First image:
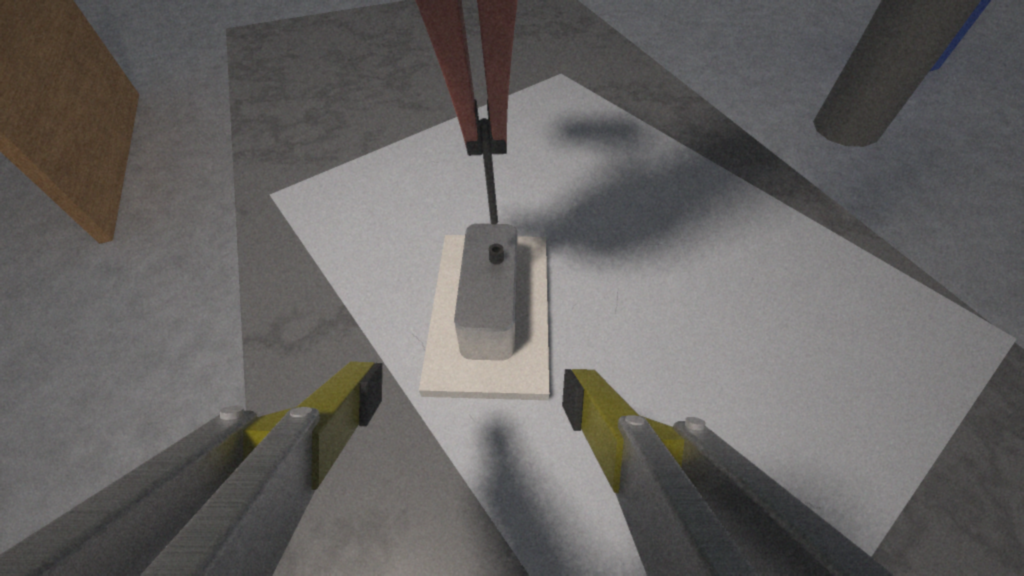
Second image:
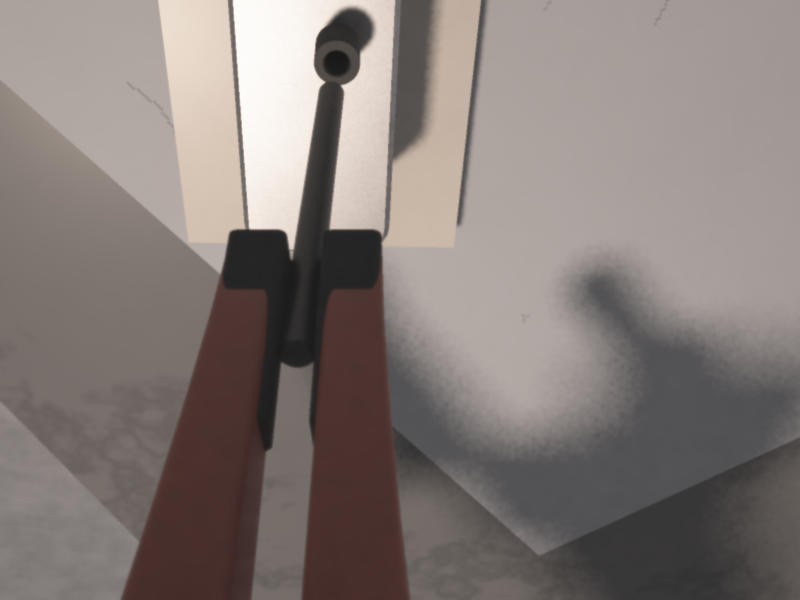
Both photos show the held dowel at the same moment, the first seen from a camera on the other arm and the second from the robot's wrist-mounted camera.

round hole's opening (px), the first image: [496, 248]
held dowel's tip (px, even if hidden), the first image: [494, 222]
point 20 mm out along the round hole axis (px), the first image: [495, 226]
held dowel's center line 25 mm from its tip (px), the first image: [491, 191]
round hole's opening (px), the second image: [336, 63]
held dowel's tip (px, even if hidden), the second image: [331, 92]
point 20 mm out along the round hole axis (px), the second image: [334, 105]
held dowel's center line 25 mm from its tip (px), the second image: [322, 162]
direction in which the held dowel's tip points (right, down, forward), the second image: [0.00, -0.65, 0.76]
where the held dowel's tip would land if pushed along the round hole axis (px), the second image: [333, 49]
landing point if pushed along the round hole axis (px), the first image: [495, 245]
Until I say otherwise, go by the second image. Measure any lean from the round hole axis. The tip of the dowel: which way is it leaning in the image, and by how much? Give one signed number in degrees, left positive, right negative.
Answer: -2°
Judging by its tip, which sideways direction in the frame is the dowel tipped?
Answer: Right
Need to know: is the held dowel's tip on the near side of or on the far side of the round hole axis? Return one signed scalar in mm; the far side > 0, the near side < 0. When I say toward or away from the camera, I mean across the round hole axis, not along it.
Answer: -3.0
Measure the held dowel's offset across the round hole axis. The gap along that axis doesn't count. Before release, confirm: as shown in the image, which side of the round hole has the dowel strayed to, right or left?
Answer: Left
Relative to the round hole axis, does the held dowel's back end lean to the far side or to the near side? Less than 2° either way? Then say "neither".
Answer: far side
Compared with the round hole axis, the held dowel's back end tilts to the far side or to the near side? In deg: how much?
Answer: 2° to the far side
